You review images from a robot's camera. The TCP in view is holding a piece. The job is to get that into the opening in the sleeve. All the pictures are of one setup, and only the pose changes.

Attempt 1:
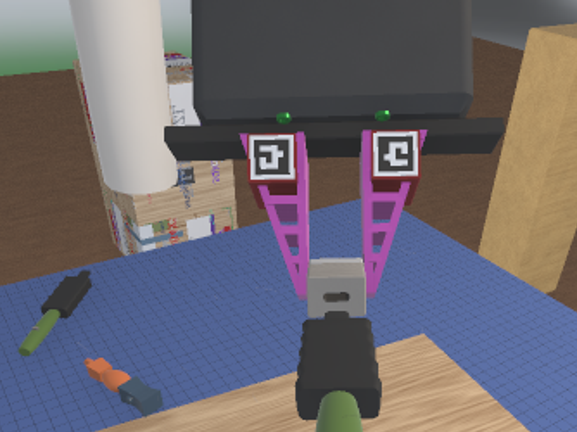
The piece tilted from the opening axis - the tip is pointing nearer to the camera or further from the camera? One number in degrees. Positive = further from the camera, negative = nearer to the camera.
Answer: 0
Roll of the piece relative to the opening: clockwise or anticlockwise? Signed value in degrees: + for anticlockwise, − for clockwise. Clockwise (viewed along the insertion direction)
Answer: 0
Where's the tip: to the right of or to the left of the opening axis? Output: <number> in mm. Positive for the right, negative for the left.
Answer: 0
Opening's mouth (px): [336, 297]

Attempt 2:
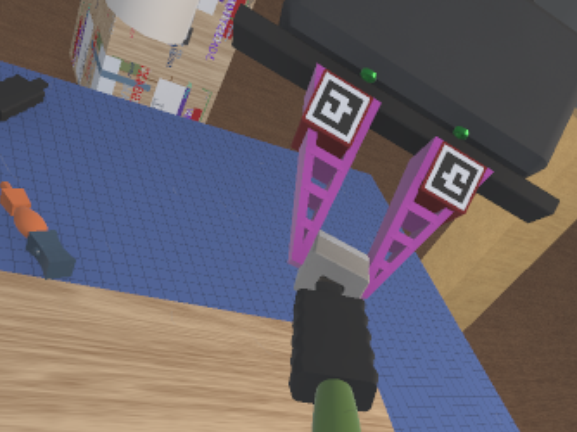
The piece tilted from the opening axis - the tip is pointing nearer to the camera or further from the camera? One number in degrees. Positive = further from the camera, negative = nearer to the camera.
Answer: -2
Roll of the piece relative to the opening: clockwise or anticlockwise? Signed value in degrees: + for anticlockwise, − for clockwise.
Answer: +16
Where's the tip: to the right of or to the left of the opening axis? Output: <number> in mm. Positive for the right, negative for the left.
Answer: -1
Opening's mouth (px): [331, 285]

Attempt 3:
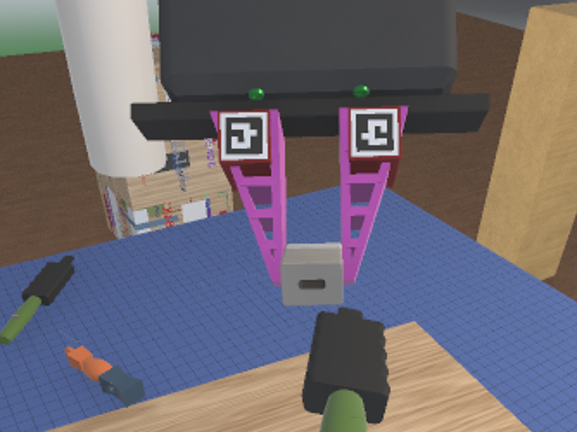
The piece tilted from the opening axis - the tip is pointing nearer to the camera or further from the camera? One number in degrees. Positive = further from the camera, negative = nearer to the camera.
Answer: +1
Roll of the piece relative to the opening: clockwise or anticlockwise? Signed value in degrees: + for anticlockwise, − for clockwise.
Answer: -12
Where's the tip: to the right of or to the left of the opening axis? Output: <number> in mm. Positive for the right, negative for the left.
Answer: +12
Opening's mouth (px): [312, 284]

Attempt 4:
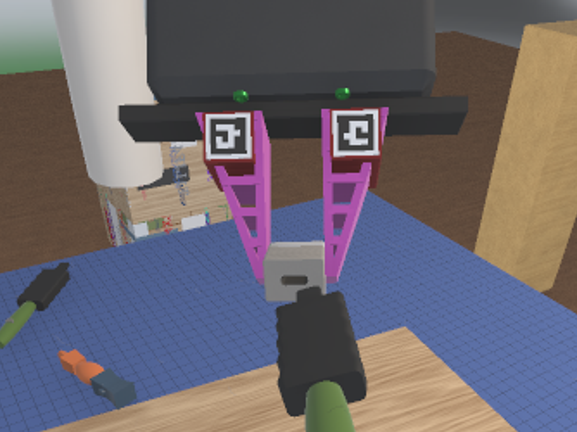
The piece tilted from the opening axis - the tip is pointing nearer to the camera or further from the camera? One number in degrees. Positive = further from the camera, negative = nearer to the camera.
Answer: -4
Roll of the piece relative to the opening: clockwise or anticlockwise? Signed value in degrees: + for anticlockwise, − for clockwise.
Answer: +12
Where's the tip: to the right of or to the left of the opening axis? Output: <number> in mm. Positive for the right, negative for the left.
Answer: +5
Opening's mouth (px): [294, 280]

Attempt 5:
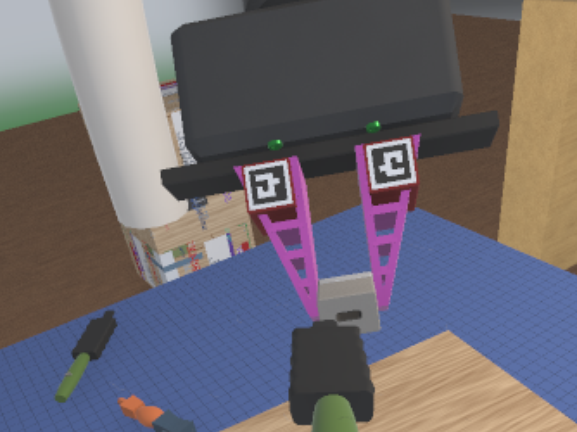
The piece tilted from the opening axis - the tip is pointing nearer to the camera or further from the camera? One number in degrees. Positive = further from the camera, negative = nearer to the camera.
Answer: +2
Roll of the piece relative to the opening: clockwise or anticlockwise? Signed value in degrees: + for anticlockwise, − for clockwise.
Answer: -8
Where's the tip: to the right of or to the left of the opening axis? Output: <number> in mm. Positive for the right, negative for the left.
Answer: -8
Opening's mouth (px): [349, 315]

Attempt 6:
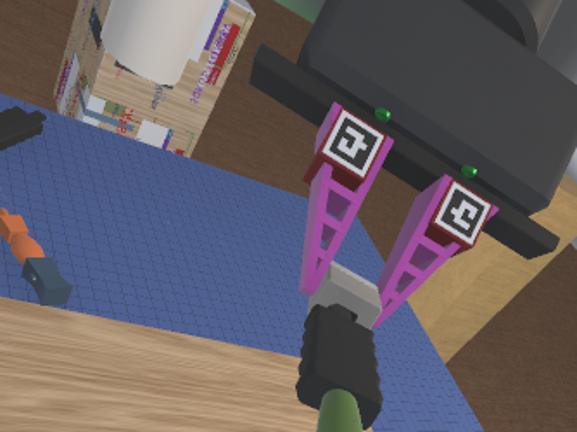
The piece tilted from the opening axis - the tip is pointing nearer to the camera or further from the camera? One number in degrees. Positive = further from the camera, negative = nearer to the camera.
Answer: -1
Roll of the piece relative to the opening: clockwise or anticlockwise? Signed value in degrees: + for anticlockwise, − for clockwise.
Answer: +2
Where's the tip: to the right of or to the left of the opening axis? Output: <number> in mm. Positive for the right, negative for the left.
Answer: -2
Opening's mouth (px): [344, 313]

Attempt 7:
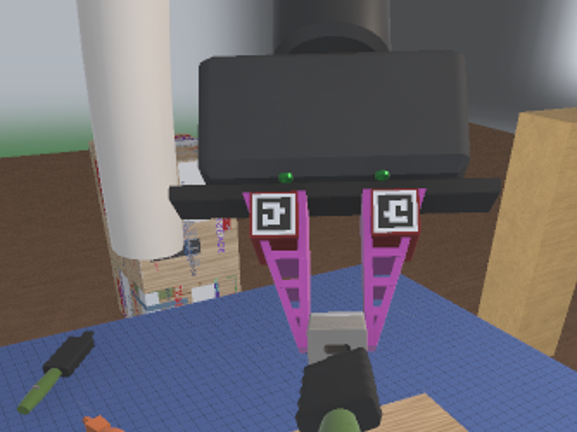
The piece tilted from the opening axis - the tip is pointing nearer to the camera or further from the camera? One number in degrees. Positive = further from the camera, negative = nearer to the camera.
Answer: +3
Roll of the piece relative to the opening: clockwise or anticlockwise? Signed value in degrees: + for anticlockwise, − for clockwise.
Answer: +18
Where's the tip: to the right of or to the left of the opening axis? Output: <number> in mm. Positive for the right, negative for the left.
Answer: 0
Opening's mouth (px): [337, 349]

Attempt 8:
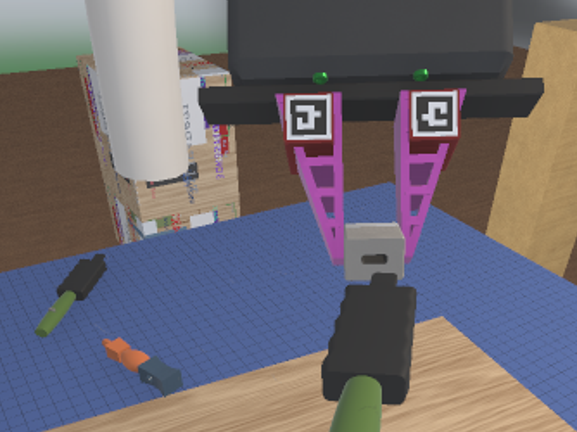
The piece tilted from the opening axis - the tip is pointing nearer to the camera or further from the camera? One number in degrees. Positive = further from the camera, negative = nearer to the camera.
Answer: -5
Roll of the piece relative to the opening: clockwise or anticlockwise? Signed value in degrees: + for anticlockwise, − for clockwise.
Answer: 0
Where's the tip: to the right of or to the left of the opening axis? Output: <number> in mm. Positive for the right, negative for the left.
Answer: +2
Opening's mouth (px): [374, 259]
